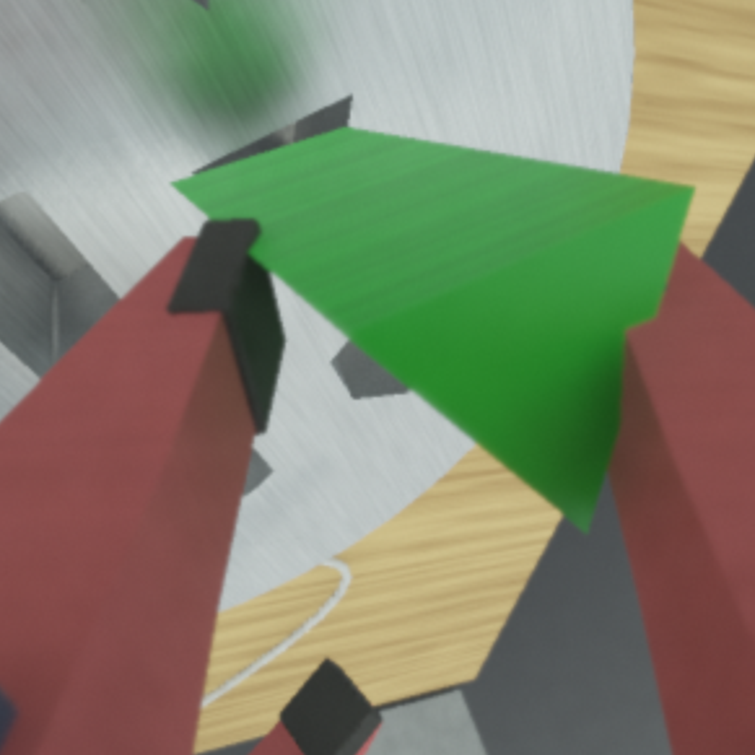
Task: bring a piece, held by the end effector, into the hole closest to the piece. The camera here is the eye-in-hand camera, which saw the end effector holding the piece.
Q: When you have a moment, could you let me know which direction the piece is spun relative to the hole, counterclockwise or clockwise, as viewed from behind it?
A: Clockwise
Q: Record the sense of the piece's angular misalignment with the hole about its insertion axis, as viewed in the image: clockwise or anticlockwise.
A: clockwise
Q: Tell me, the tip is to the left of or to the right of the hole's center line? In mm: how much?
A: 4.9 mm left
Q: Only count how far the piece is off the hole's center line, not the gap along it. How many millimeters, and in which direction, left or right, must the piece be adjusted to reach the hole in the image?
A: 4.9 mm, right
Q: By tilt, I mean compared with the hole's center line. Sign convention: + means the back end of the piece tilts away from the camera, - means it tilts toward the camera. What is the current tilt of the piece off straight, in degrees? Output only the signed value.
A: -17
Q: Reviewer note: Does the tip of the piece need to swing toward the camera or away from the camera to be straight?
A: The tip needs to swing 17° toward the camera.
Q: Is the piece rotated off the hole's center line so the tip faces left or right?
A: Left
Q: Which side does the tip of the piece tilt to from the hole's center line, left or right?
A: Left
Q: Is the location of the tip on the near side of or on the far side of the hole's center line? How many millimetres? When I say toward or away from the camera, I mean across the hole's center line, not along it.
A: 5.6 mm to the near side
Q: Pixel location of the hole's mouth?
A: (294, 174)
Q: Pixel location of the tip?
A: (278, 205)
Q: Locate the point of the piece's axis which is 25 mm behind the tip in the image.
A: (327, 232)
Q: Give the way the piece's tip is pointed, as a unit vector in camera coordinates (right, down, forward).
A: [-0.45, -0.29, 0.84]
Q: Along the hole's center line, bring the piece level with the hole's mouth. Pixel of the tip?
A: (258, 159)
